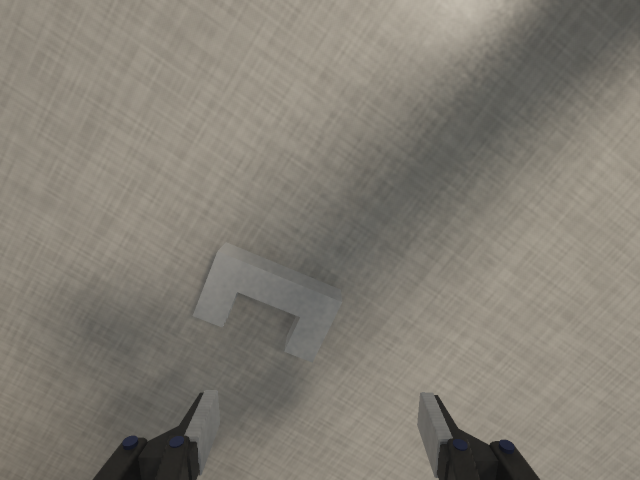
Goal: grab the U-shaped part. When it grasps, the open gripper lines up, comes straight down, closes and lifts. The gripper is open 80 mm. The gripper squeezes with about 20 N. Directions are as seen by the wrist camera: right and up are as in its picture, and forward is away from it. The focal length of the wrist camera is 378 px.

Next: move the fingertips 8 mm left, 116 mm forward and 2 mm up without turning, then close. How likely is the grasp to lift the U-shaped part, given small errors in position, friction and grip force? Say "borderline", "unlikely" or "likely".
likely

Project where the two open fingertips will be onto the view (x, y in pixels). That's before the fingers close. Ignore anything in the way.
[252, 332] and [364, 333]
